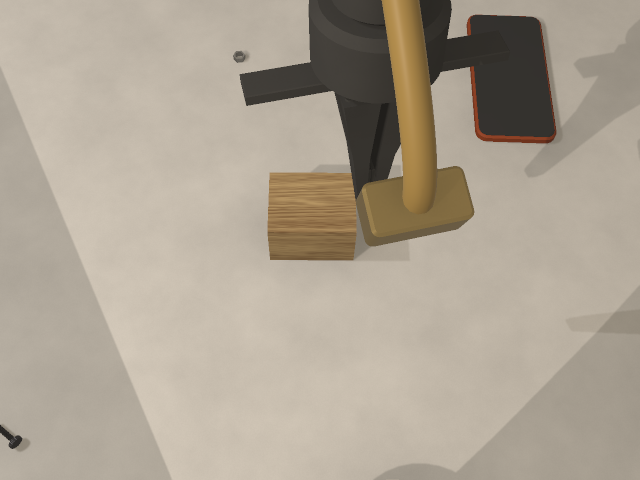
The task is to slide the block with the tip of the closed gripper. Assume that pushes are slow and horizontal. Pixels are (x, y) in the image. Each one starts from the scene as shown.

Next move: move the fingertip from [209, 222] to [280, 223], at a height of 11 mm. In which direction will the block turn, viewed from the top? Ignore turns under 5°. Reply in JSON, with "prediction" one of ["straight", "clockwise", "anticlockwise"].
{"prediction": "straight"}

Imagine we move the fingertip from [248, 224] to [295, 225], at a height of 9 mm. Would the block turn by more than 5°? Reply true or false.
false

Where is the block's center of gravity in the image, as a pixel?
[312, 217]
